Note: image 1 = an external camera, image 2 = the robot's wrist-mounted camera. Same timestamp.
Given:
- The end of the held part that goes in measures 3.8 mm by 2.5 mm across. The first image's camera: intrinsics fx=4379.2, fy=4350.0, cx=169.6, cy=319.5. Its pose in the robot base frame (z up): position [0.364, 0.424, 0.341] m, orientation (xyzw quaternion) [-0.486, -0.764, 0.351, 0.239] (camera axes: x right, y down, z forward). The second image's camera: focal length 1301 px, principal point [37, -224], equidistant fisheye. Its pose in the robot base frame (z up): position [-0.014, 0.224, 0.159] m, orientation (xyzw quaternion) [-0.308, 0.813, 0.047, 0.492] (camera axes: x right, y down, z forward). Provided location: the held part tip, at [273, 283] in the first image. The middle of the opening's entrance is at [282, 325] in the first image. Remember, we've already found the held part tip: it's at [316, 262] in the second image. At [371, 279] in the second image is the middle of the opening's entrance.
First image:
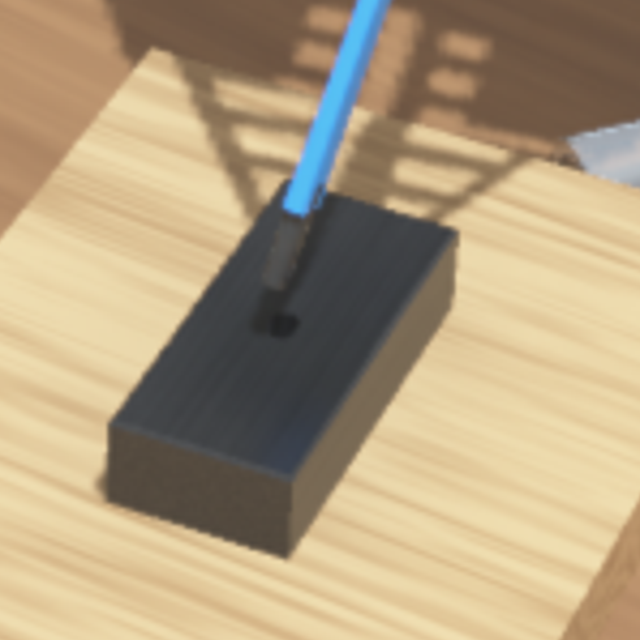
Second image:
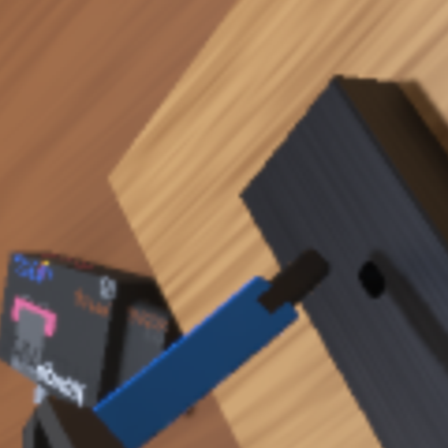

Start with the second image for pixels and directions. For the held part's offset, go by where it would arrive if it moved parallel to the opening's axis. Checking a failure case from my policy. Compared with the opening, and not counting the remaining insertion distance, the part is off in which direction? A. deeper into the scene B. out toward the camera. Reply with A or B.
A

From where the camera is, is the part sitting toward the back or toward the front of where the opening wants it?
back

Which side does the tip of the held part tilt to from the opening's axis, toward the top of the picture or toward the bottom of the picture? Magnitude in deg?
25.1° up

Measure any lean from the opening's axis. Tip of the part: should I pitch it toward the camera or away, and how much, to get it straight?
Toward, 11.5°

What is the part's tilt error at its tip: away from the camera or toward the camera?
The tip is off by 11.5° away from the camera.

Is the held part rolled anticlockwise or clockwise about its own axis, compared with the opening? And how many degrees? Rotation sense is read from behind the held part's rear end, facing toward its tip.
Hard to tell from this view: somewhere between 10.0° clockwise and 23.0° anticlockwise. I'd look again from closer, or from another side.

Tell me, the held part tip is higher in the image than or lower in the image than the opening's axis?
higher

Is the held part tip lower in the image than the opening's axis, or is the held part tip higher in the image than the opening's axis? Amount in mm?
2.0 mm higher

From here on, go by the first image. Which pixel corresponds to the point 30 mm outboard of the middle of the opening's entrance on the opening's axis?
[295, 92]

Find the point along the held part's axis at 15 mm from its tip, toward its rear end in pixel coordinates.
[321, 148]

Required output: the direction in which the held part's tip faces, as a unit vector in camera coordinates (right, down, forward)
[-0.31, 0.90, 0.29]

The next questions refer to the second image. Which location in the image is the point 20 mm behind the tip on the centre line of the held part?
[208, 354]

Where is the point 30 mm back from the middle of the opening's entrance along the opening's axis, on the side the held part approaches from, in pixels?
[149, 285]

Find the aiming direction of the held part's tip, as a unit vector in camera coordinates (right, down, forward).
[0.65, -0.14, 0.75]

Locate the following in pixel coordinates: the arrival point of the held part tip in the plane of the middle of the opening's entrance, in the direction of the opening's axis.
[363, 261]

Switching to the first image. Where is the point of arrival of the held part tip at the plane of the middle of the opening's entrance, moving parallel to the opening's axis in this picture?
[271, 337]

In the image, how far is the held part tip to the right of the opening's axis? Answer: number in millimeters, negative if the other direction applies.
-1.1

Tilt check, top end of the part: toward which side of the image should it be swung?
Left

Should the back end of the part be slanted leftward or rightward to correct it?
It should be slanted leftward.
